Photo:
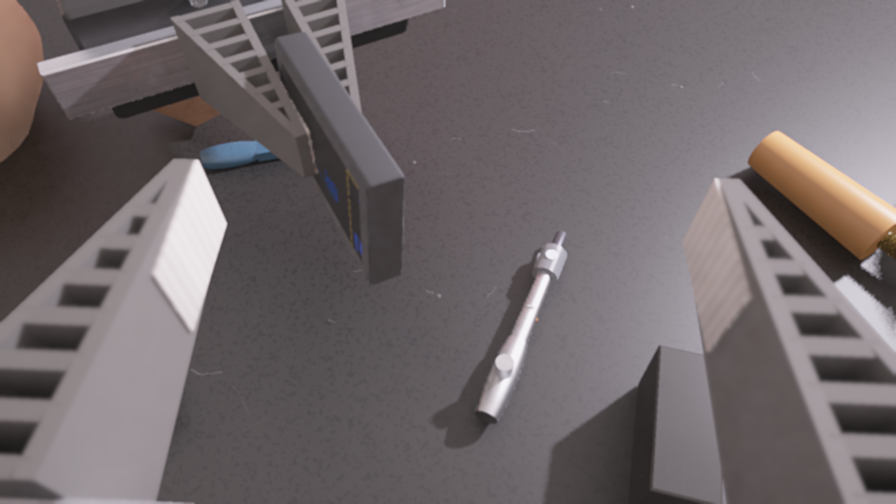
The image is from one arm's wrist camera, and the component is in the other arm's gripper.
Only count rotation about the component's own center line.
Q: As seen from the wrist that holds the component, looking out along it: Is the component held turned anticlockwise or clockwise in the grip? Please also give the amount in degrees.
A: anticlockwise, 4.6 degrees
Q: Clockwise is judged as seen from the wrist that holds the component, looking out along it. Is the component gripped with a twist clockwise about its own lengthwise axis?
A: no
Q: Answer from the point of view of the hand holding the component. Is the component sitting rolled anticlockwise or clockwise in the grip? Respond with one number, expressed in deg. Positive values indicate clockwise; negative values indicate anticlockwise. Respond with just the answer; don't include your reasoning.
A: -4.6
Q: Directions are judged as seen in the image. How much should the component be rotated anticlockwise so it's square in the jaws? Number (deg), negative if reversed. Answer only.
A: +4.6
